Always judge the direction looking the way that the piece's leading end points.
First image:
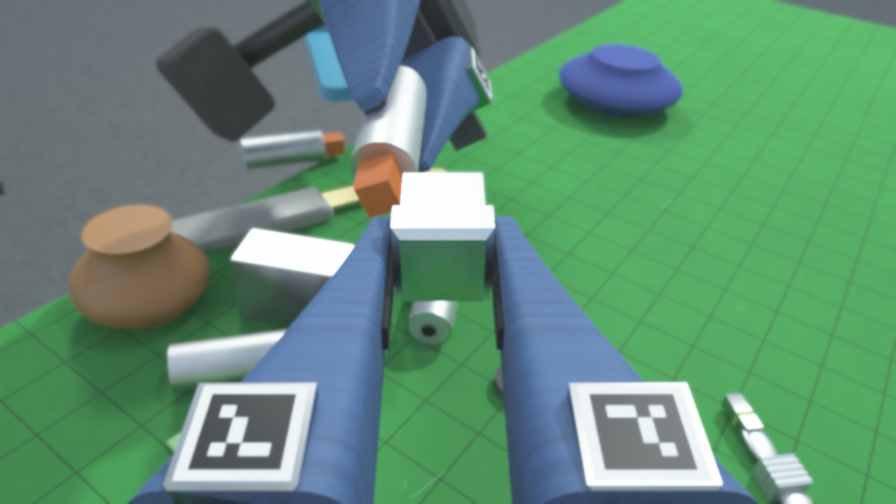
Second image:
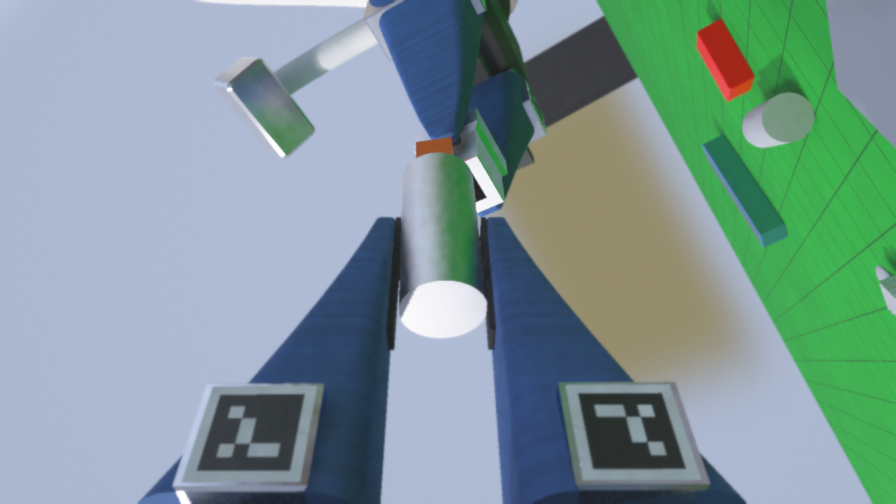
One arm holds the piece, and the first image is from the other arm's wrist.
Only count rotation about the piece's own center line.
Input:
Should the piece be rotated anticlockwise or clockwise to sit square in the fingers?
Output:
Clockwise
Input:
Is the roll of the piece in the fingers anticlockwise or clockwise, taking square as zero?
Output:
Anticlockwise
